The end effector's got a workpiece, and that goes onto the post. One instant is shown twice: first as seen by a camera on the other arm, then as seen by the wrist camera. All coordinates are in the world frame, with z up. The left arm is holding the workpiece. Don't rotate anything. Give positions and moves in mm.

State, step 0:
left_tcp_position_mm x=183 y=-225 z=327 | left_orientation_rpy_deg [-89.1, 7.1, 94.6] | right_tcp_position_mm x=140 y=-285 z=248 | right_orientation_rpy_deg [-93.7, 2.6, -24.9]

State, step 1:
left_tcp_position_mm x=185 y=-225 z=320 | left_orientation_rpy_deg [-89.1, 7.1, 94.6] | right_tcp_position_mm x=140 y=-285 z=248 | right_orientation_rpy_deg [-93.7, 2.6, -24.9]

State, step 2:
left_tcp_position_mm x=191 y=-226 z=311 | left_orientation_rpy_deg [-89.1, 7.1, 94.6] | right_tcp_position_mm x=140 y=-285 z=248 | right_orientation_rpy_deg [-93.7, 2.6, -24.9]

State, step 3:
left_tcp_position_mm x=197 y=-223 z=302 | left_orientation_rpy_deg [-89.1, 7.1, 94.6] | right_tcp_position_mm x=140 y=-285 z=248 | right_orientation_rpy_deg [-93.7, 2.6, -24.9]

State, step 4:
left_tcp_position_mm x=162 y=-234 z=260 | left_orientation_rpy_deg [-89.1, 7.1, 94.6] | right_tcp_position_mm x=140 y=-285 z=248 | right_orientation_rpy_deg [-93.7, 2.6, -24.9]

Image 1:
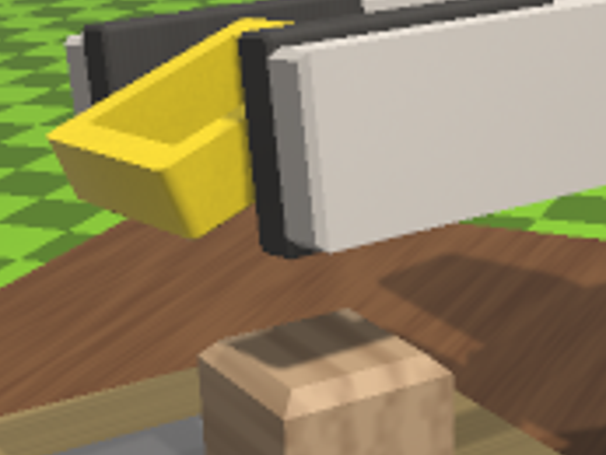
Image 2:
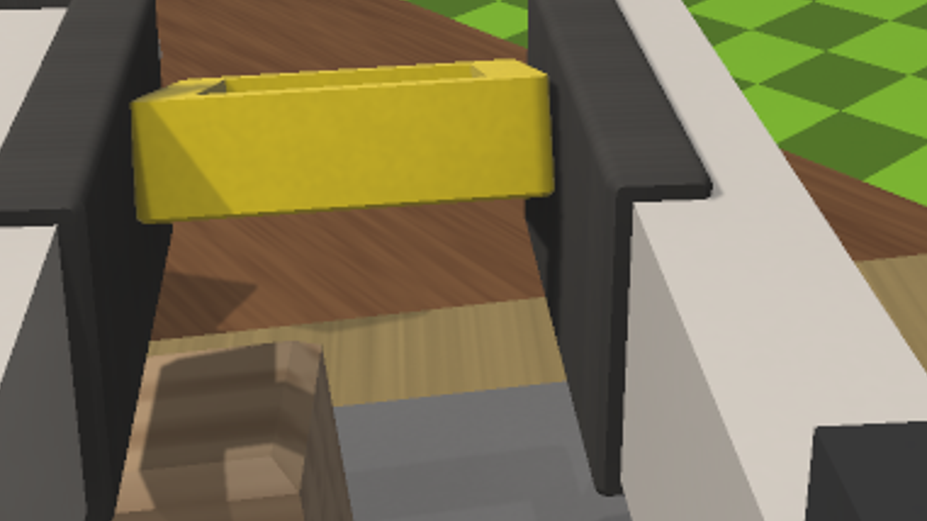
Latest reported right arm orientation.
[-93.7, 2.6, -24.9]
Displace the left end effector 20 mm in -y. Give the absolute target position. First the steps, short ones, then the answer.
Now at x=162 y=-234 z=260
Move by x=0 y=-20 z=0
x: 162 + 0 = 162
y: -234 - 20 = -254
z: 260 + 0 = 260
Answer: x=162 y=-254 z=260
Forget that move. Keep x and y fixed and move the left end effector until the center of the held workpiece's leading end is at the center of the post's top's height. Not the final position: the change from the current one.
x=0 y=0 z=-17
